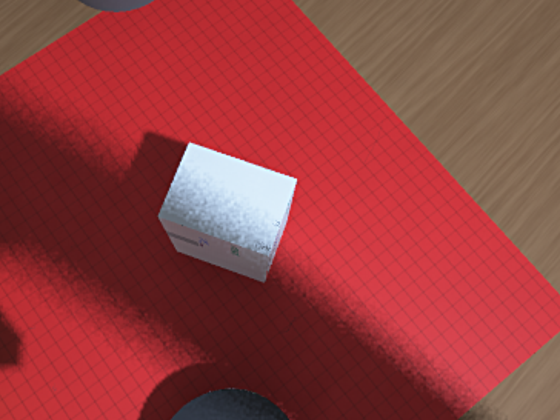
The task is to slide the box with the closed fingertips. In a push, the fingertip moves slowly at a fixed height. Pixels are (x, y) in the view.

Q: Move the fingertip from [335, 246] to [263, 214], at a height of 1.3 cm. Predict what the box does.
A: It slides, and turns counterclockwise by about 25° (seen from above).
